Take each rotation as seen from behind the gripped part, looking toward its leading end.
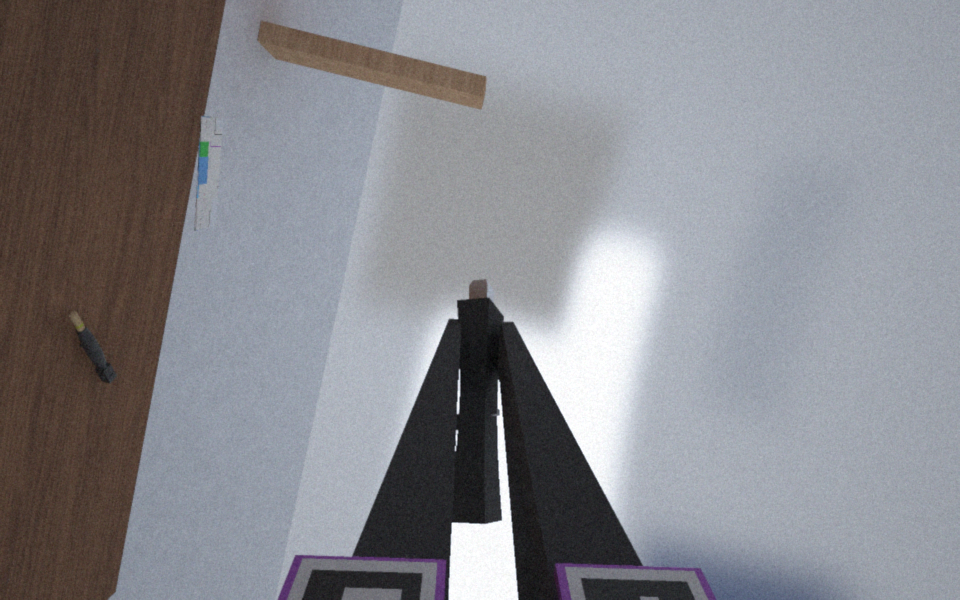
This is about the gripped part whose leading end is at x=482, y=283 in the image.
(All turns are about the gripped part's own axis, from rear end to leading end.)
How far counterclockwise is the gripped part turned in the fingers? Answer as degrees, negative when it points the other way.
20

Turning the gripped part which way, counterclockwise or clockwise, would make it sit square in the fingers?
clockwise
